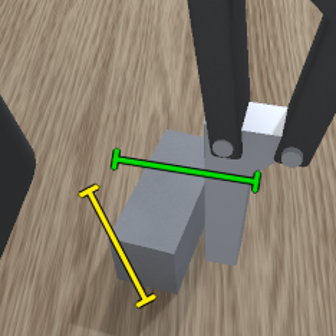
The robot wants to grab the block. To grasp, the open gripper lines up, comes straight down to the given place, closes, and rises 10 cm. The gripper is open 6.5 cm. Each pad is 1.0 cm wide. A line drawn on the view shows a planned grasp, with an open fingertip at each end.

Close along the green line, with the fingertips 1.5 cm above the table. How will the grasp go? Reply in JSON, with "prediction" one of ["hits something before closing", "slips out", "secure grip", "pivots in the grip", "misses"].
{"prediction": "secure grip"}
